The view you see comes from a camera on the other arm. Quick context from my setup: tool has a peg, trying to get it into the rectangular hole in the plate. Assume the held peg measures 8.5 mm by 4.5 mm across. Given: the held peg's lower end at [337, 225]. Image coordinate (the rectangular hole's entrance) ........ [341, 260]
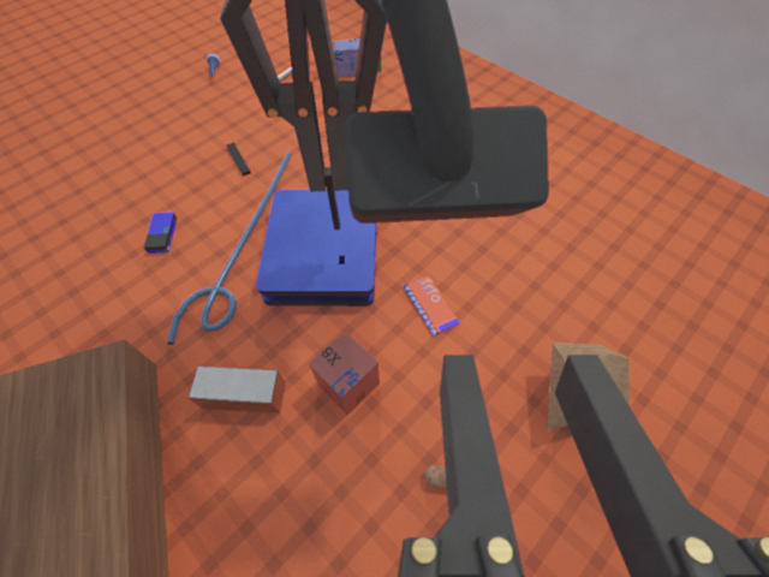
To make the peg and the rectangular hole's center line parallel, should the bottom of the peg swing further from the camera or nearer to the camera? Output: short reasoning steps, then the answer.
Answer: If it were straight, the peg would be seen about 41° from end-on
It's seen about 46° from end-on
Its top leans 46 - 41 = 5° further from the camera, so its bottom points nearer to the camera
Answer: further

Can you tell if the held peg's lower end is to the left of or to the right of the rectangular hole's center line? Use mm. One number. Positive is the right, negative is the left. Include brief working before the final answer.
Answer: Bottom at [337, 225], rectangular hole at [341, 260]
Gap along the axis ≈ 35.8 mm
Pushed straight in, it lands at [342, 255]
Its miss has a component of 1.0 px to the right
Scale that way ≈ 1.31 px/mm
Offset = 1.0 / 1.31 = 0.8 mm
Answer: +0.8

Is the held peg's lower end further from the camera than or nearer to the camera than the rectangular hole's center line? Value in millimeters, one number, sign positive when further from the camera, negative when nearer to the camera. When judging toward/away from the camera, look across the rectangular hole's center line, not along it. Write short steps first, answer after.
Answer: Bottom at [337, 225], rectangular hole at [341, 260]
Gap along the axis ≈ 35.8 mm
Pushed straight in, it lands at [342, 255]
Its miss has a component of 4.0 px further from the camera
Scale that way ≈ 1.06 px/mm
Offset = 4.0 / 1.06 = 3.8 mm
Answer: +3.8

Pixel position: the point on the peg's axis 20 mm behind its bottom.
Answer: [333, 203]

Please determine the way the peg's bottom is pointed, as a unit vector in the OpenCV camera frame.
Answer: [0.04, 0.60, 0.80]

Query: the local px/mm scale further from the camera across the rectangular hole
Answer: 1.1

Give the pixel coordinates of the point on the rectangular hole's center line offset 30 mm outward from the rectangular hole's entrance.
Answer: [337, 235]

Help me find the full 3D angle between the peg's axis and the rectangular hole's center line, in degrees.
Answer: 6
